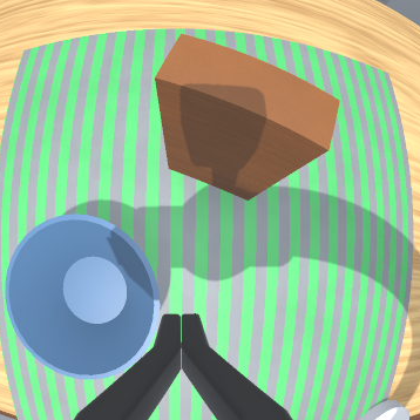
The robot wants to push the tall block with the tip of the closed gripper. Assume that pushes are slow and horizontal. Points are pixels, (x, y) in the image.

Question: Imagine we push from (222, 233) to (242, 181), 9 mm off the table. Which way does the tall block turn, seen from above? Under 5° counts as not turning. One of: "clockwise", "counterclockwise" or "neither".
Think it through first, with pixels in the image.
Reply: In the image, it goes mostly up.
The center of mass is at (227, 141). Projected to the push's height, it's at (215, 166).
The push's line passes right of the center of mass.
Pushing up, right of the center of mass, turns it counterclockwise.
Answer: counterclockwise
